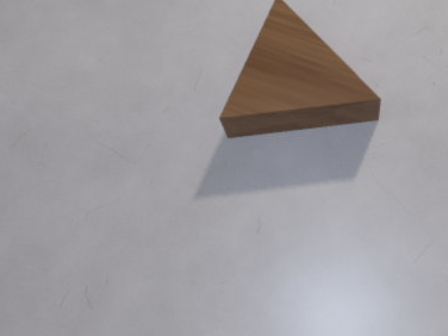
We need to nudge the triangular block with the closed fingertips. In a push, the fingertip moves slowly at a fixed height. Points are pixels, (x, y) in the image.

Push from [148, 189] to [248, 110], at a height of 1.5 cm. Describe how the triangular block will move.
It slides along with almost no turn.
